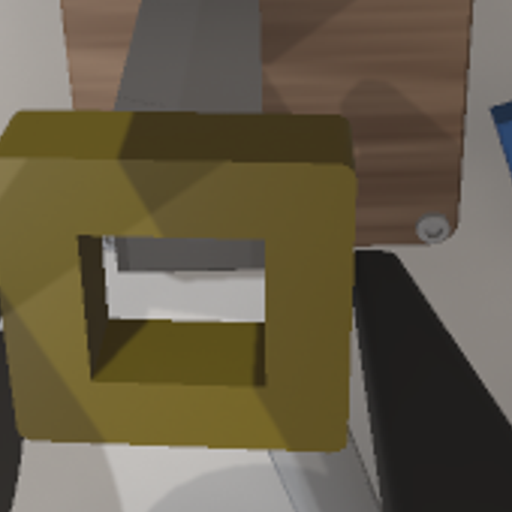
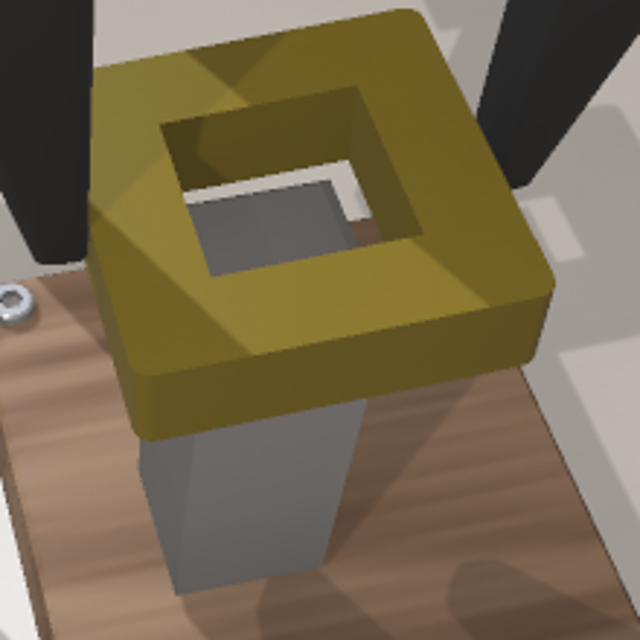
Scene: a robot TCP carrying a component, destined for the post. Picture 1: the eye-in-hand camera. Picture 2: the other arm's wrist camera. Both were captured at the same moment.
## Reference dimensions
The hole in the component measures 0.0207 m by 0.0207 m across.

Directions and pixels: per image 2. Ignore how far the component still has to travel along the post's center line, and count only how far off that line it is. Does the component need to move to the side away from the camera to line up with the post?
Yes
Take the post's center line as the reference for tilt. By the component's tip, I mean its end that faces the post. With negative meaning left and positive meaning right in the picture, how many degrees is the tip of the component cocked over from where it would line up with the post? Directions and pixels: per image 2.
4°
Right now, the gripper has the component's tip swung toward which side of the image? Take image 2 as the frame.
Right
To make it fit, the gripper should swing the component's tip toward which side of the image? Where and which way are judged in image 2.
Left
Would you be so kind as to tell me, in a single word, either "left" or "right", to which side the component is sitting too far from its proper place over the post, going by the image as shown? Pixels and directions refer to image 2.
right
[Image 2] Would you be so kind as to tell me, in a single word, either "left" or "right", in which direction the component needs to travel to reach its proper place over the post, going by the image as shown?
left
